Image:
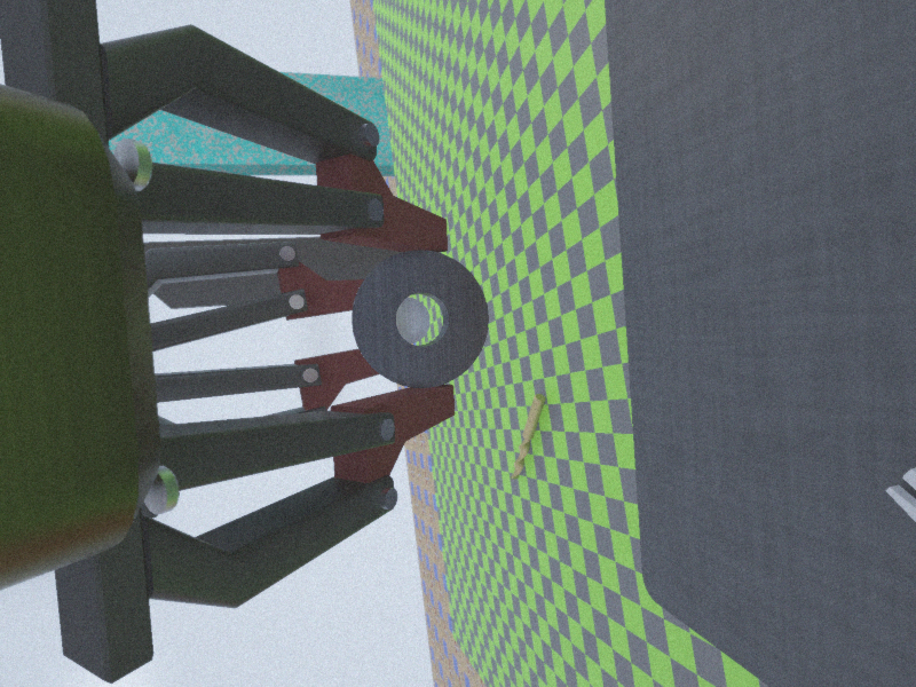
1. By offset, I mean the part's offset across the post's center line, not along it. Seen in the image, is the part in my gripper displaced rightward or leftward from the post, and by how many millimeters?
Rightward, 2 mm
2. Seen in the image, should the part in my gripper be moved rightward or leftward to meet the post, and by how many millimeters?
Leftward, 2 mm
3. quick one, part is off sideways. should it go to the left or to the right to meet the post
to the left
